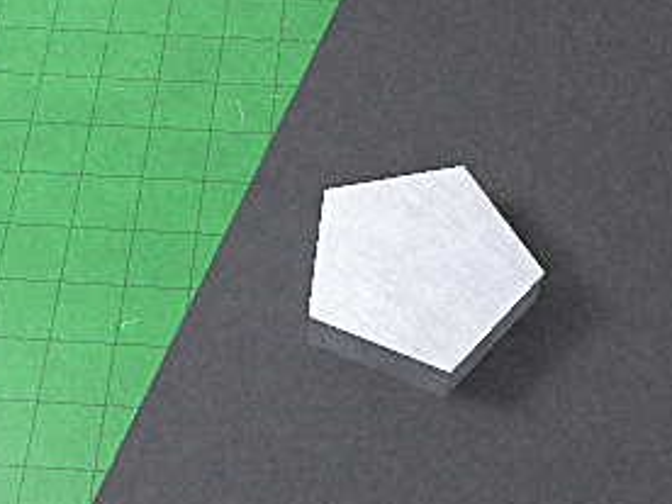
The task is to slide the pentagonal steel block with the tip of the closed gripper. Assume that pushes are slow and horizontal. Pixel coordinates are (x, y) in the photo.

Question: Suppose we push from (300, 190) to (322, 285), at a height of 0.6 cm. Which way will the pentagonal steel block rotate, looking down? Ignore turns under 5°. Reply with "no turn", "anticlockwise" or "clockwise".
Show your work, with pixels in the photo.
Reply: In the photo, it goes mostly down.
The center of mass is at (416, 275). Projected to the push's height, it's at (415, 280).
The push's line passes left of the center of mass.
Pushing down, left of the center of mass, turns it counterclockwise.
Answer: anticlockwise
